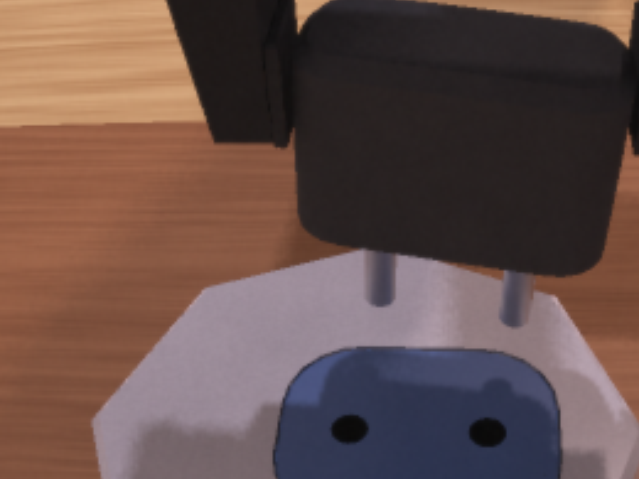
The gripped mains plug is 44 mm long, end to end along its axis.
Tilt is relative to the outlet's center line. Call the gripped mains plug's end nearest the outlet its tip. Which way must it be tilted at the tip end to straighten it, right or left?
right
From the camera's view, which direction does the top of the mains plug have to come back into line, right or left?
Left
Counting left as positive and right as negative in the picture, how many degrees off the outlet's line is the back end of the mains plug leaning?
-3°
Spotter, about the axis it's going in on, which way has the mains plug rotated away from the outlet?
Clockwise
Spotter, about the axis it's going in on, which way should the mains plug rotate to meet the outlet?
Counterclockwise
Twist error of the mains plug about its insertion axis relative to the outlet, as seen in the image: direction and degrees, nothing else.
clockwise 8°
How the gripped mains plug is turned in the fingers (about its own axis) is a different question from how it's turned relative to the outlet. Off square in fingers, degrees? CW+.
+8°
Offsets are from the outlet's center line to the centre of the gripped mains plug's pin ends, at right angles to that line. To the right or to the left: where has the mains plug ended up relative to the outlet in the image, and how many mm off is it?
To the right, 4.2 mm
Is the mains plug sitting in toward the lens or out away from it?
out
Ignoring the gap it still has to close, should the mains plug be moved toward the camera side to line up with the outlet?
Yes
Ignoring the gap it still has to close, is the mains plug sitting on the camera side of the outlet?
No
